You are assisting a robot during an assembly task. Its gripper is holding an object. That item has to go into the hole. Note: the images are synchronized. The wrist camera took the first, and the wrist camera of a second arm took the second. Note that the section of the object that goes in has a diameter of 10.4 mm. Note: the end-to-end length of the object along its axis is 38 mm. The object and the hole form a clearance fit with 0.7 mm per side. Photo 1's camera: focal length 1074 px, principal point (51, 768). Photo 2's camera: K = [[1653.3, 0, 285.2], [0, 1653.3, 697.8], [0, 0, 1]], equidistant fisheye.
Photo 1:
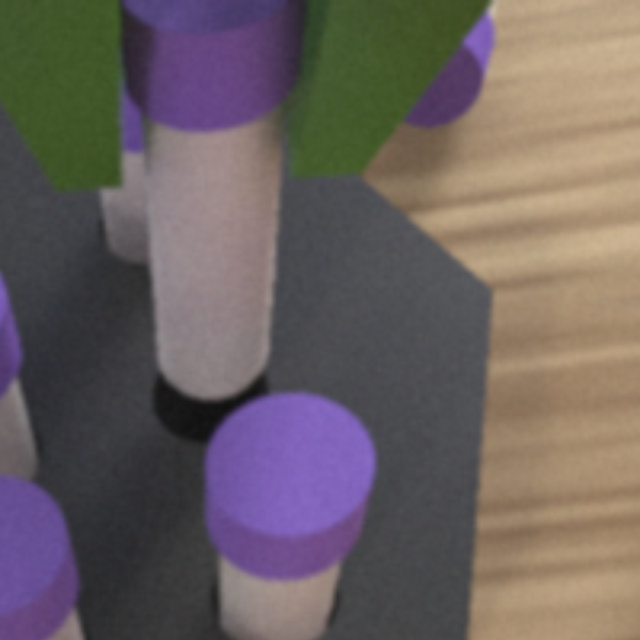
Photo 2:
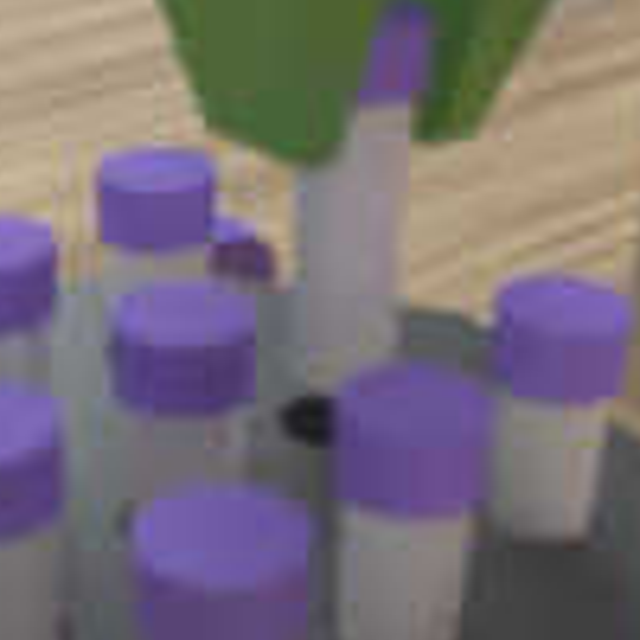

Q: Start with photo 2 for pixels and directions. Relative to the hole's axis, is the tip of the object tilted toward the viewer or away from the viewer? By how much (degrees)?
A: 0°

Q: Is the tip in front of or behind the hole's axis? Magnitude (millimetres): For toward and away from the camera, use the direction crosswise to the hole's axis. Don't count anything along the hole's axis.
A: 0 mm
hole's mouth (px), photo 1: (209, 393)
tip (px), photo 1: (213, 358)
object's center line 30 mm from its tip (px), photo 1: (212, 73)
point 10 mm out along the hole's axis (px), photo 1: (208, 324)
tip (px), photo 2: (340, 374)
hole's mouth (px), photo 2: (335, 419)
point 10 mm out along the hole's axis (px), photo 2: (340, 332)
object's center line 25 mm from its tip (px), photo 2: (354, 139)
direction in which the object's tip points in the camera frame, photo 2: [-0.04, 0.76, 0.64]
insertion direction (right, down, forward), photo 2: [-0.03, 0.76, 0.64]
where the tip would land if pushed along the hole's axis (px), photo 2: (337, 418)
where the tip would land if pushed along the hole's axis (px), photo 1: (213, 392)
